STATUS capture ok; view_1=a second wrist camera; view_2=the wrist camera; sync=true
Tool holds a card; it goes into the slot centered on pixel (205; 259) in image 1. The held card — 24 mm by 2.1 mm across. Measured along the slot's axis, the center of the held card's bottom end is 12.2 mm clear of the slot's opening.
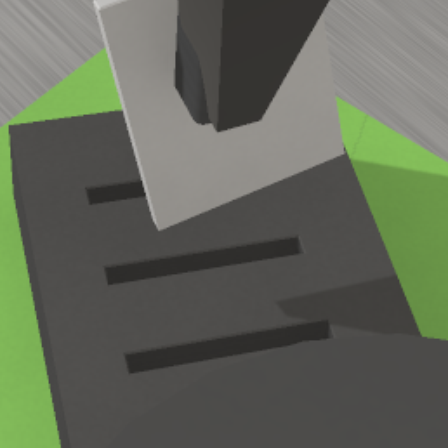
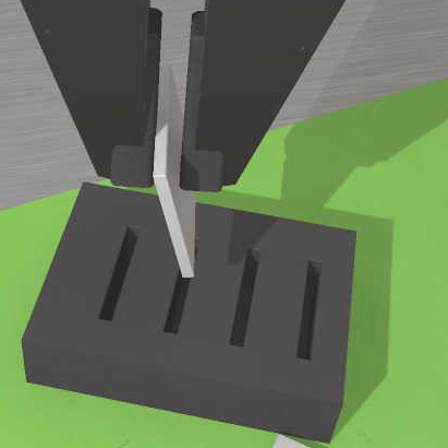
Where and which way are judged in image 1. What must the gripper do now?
Tilt the card's top 13° to the right and 6° toward the viewer, pivoting on its bottom. Twist it 9° clockwise, as seen from its top. Move the card 4 mm to the left and 2 mm toward the viewer. Then push it straight in.
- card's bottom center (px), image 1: (249,187)
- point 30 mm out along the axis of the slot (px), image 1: (219,89)
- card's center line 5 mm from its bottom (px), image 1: (243,156)
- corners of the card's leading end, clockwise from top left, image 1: (153,221), (337,145), (344,154), (159,232)
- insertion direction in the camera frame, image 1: [-0.06, 0.70, 0.71]
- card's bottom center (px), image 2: (189,223)
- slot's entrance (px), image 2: (182,282)
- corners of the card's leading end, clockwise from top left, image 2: (185,174), (196,173), (194,277), (183,278)
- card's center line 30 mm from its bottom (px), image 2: (164,125)
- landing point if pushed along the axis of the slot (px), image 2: (186,264)
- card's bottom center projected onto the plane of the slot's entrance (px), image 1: (242,251)
